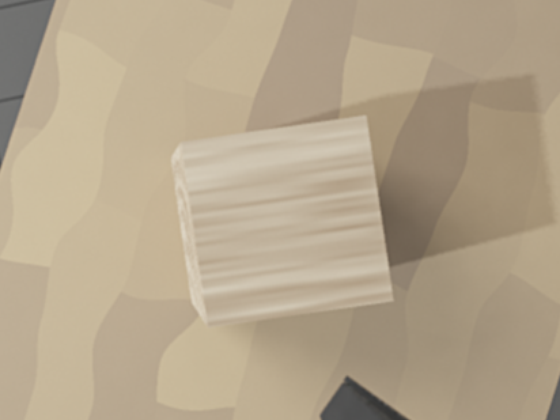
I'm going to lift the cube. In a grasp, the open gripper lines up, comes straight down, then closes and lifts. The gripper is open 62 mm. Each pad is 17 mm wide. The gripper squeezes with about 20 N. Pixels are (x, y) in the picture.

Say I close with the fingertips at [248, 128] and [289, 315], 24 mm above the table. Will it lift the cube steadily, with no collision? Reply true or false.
true
